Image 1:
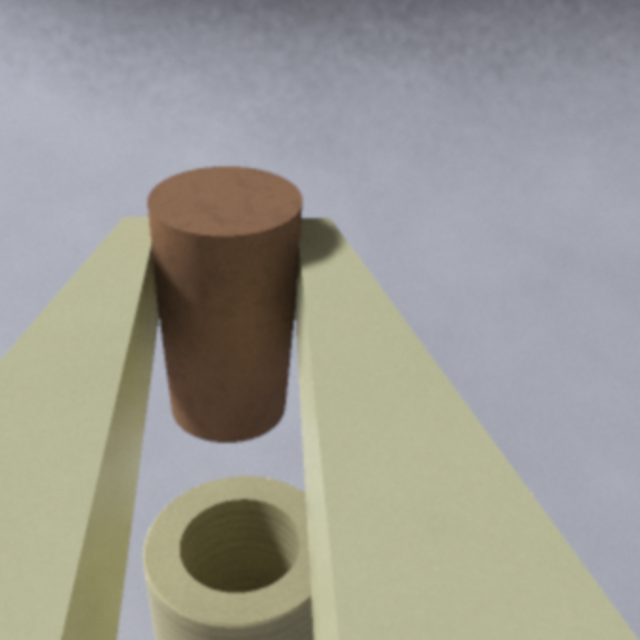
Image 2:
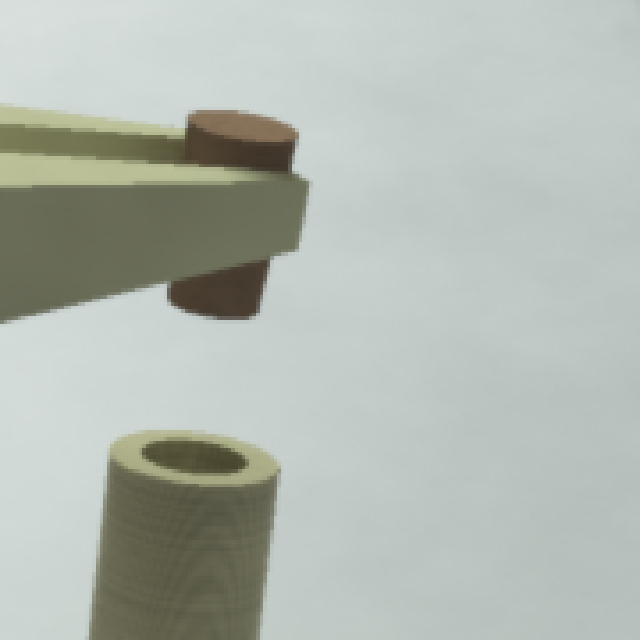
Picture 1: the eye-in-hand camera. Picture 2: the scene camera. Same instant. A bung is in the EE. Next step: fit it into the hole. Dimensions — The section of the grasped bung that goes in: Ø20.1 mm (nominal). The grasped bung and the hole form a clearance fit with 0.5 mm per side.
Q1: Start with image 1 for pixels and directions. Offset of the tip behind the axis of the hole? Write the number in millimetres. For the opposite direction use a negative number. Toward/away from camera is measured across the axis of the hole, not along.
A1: 0
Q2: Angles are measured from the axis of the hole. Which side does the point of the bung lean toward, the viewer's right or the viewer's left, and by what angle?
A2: The viewer's left, 3°
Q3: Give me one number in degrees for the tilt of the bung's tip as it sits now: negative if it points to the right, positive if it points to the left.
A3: +3°
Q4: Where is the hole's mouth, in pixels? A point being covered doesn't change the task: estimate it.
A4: (240, 543)
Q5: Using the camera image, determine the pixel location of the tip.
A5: (228, 405)
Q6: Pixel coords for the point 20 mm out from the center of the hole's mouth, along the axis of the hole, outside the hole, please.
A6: (233, 457)
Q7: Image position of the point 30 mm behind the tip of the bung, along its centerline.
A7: (225, 236)
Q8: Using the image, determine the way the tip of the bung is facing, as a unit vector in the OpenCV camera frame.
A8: [-0.01, 0.86, 0.51]
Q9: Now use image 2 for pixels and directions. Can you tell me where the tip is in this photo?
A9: (212, 304)
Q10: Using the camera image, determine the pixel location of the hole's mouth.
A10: (194, 457)
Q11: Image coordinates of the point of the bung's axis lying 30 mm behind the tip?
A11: (237, 155)
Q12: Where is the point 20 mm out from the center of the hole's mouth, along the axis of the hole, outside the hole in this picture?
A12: (206, 359)
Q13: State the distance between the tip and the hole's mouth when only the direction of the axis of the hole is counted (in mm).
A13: 31 mm
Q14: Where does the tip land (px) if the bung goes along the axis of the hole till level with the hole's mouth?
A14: (194, 457)
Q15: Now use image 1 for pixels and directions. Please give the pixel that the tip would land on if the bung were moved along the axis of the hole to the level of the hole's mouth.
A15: (239, 543)
